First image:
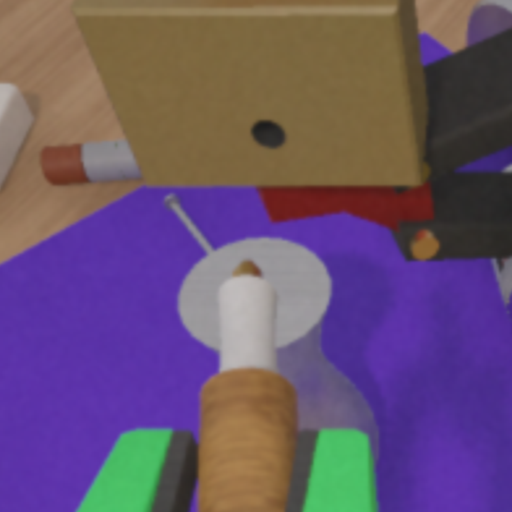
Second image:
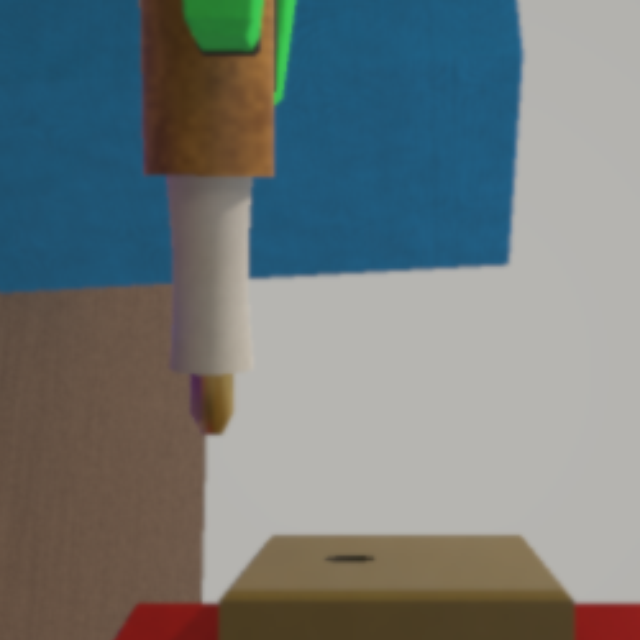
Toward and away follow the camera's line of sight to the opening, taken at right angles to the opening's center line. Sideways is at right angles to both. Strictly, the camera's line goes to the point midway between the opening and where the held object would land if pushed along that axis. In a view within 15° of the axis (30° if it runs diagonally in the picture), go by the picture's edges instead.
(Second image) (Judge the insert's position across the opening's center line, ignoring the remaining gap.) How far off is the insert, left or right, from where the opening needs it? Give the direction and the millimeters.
12.2 mm left

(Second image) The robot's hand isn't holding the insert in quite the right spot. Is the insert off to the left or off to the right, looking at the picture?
It's off to the left.

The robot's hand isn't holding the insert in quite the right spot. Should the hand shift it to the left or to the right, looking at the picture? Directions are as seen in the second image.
It should shift it to the right.

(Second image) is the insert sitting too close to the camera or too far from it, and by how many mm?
too far from the camera, 5.3 mm

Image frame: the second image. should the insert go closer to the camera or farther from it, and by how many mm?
closer to the camera, 5.3 mm

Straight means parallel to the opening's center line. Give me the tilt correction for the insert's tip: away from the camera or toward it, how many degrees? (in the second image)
Toward the camera, 9°

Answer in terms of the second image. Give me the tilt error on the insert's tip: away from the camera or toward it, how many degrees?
Away from the camera, 9°

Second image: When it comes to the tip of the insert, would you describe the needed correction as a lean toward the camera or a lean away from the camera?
Toward
